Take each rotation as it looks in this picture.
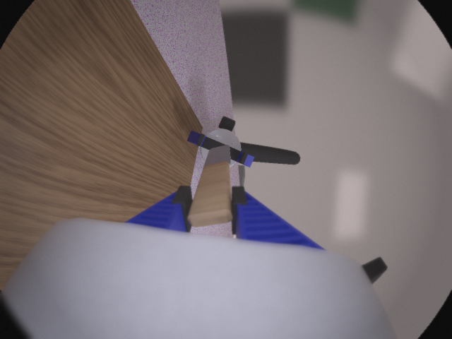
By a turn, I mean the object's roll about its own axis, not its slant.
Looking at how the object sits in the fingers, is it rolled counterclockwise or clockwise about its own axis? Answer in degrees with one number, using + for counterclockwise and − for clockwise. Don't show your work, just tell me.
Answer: 13

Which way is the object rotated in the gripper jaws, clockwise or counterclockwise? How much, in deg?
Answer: Counterclockwise, 13 degrees
